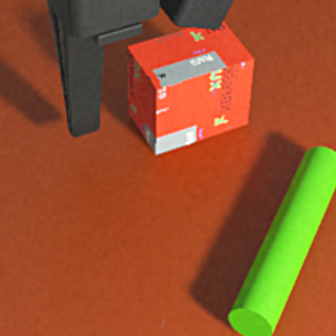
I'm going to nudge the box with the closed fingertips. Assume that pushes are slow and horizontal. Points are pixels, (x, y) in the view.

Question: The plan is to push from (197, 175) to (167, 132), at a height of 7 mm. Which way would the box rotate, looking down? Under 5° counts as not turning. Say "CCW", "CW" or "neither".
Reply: CW
